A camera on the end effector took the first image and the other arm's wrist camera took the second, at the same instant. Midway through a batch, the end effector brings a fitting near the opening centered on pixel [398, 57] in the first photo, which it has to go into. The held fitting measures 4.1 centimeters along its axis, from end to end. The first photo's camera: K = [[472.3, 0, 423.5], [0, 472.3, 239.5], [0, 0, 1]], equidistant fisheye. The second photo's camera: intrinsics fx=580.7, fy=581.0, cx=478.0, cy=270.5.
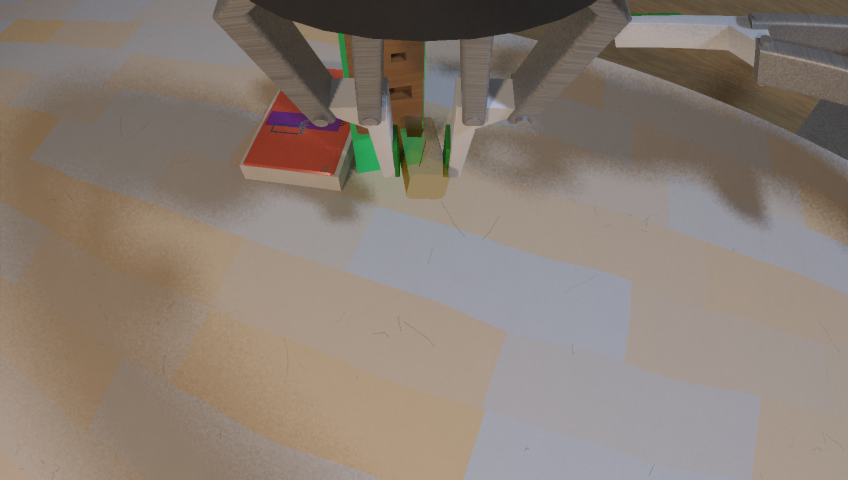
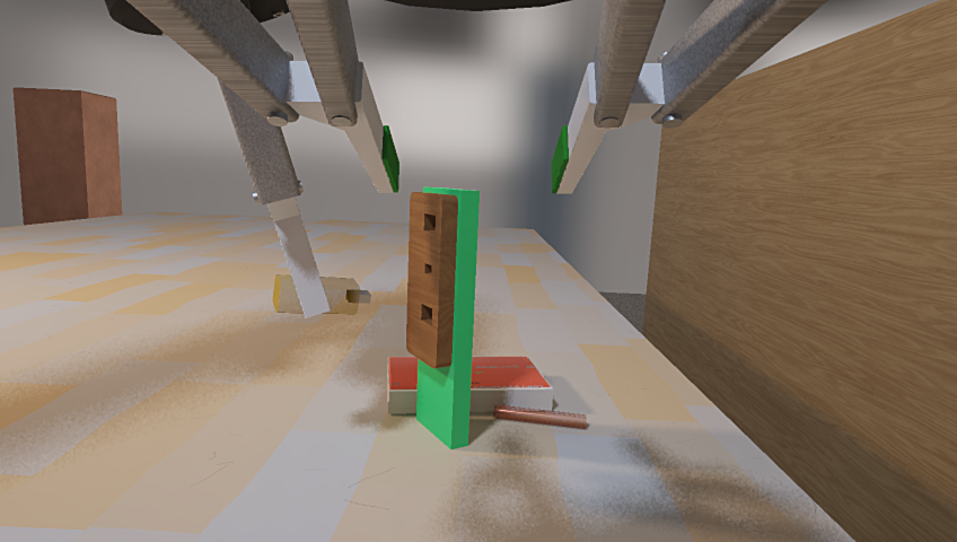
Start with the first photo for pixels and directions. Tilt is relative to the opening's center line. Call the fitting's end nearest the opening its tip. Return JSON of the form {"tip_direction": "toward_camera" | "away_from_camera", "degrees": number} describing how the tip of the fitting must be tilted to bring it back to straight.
{"tip_direction": "toward_camera", "degrees": 5.8}
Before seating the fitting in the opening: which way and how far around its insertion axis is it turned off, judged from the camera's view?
clockwise 10.9°
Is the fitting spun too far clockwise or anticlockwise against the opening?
clockwise
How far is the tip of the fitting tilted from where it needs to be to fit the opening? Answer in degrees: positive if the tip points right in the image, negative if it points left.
+1.9°
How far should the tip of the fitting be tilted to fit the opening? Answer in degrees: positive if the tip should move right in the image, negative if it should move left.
-1.9°
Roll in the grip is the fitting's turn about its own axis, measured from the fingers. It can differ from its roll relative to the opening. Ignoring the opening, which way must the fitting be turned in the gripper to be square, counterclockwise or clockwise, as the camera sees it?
It must be turned counterclockwise in the gripper.
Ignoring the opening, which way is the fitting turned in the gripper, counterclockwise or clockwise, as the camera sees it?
It's turned clockwise in the gripper.
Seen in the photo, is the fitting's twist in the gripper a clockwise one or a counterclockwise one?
It's a clockwise twist.
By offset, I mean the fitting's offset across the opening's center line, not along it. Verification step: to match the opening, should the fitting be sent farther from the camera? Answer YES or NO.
NO
